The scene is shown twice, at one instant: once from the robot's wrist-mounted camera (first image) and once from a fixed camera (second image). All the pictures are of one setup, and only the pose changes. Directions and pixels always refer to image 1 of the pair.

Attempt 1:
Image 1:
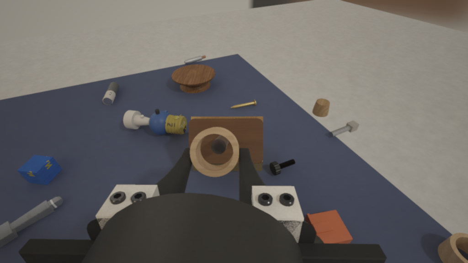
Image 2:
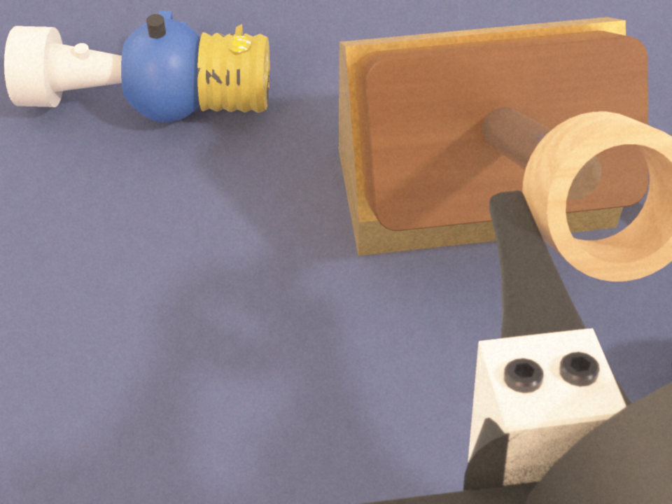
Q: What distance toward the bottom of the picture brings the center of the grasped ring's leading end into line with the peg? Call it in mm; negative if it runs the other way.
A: 0.0

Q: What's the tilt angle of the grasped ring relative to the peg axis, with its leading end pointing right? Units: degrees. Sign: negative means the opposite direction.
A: 0

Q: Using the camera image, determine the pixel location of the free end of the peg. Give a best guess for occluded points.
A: (218, 146)

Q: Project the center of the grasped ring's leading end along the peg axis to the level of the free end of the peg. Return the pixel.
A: (218, 146)

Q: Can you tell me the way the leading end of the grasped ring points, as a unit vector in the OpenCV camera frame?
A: [0.03, -0.05, 1.00]

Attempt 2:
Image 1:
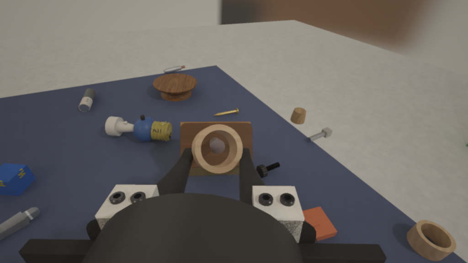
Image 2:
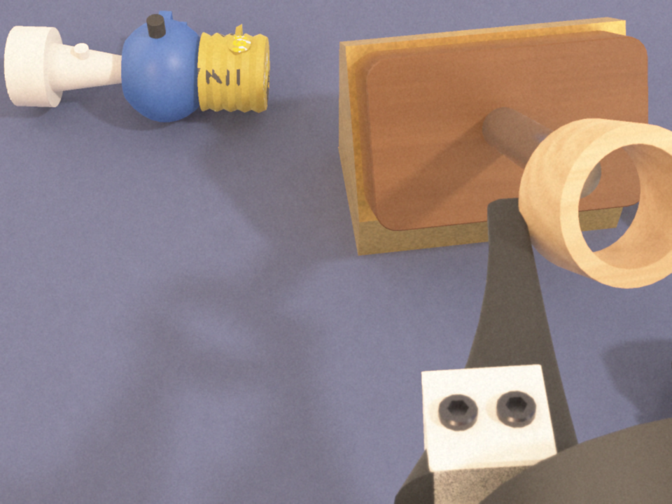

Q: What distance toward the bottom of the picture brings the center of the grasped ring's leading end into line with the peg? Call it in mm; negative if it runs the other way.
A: -0.1

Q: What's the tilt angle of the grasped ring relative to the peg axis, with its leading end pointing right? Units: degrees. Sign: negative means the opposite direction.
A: -10

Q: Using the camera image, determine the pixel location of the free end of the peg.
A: (217, 146)

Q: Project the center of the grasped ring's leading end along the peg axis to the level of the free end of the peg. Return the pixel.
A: (212, 146)

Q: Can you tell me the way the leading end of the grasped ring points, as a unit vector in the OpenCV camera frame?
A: [-0.28, 0.08, 0.96]

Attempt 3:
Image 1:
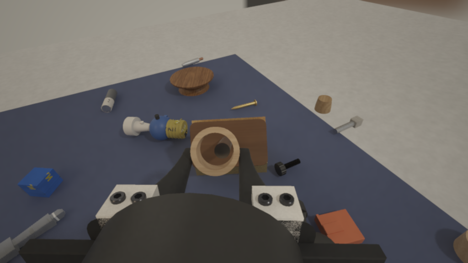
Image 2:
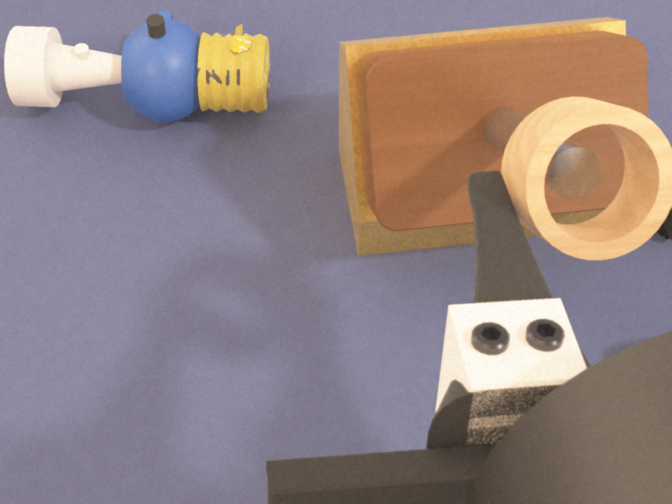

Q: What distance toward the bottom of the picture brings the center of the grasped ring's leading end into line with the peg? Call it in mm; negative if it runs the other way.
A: 2.2

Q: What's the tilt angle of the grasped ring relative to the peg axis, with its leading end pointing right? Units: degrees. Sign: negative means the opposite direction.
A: -2

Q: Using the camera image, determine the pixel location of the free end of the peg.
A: (222, 150)

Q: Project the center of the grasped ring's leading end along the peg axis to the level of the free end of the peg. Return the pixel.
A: (217, 147)

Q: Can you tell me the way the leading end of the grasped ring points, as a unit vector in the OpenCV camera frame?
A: [0.00, -0.02, 1.00]

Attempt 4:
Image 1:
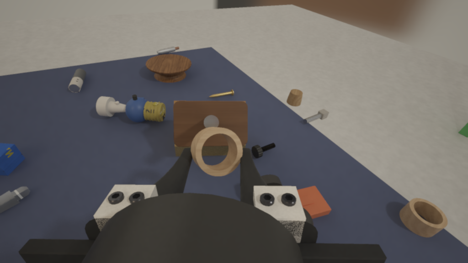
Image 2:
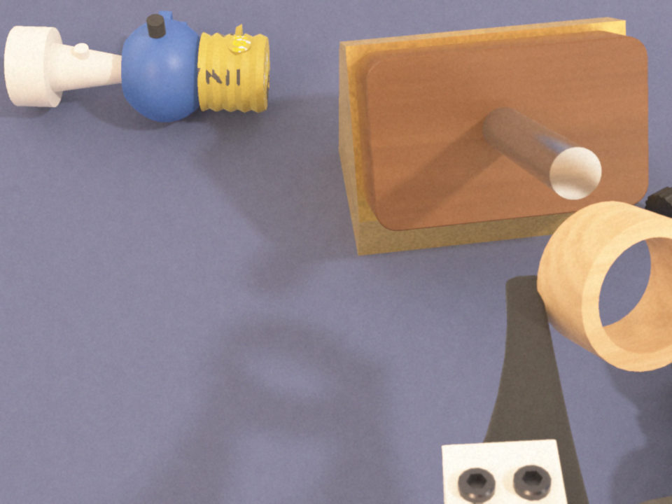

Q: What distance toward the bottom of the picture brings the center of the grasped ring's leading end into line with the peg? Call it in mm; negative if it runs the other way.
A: -17.0

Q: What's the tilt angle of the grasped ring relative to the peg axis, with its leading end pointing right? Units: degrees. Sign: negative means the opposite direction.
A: -12

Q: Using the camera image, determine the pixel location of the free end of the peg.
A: (211, 122)

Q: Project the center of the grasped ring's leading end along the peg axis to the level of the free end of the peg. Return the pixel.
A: (211, 146)

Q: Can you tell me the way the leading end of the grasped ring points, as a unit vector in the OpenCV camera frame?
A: [-0.33, -0.04, 0.94]

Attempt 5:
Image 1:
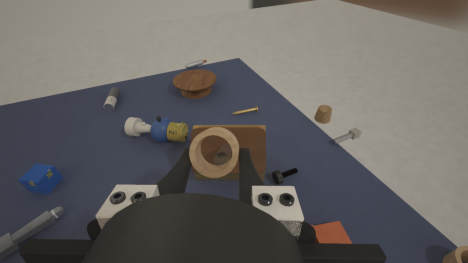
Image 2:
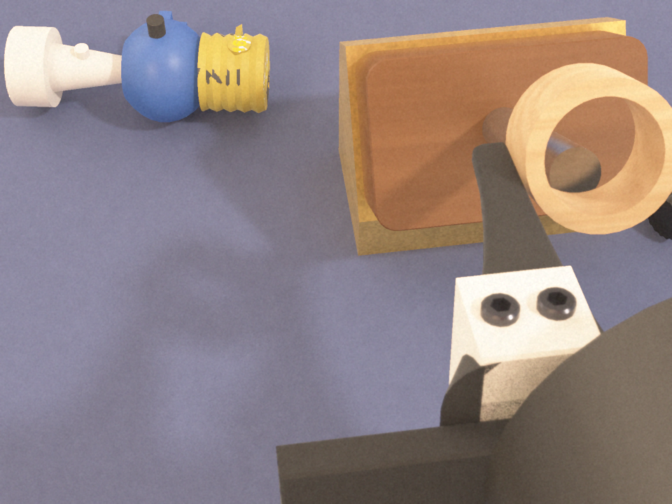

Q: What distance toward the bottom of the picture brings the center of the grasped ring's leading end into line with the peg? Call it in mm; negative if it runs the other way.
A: 9.3

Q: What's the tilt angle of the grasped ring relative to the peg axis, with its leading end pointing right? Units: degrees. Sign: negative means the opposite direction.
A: 2

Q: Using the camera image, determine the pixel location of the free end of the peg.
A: (221, 160)

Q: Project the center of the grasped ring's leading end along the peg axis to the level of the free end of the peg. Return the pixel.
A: (218, 146)

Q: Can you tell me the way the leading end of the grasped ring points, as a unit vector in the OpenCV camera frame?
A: [0.07, -0.10, 0.99]

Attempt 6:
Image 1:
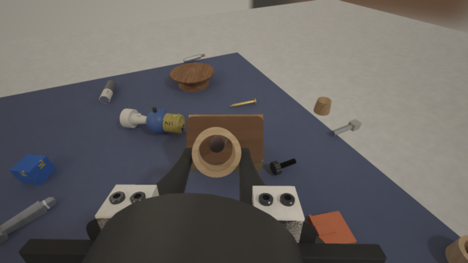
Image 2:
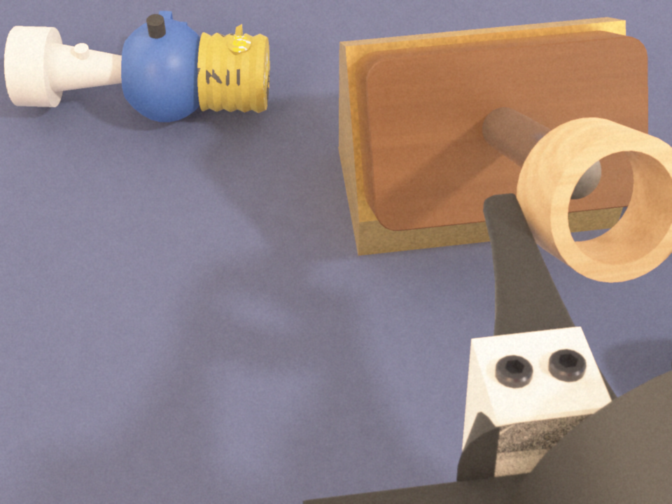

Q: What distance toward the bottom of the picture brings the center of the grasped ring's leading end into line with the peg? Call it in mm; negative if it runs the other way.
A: -2.2

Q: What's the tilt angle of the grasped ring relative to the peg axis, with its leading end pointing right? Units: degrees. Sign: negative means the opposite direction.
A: -7

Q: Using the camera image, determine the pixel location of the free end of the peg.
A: (216, 144)

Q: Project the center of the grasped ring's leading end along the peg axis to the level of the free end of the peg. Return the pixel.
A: (216, 147)

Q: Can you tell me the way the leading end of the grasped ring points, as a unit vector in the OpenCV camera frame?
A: [-0.10, -0.08, 0.99]
